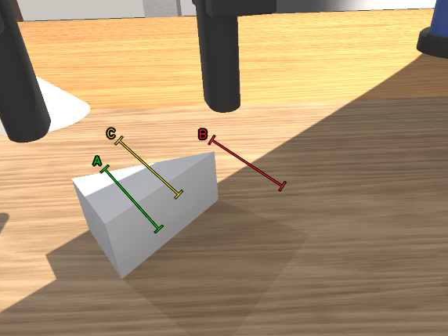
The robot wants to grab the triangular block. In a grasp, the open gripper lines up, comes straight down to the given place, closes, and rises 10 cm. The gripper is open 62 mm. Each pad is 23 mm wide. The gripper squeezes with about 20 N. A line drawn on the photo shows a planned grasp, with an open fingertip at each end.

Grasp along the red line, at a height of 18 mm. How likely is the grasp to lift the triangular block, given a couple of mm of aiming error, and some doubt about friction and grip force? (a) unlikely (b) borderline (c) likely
a
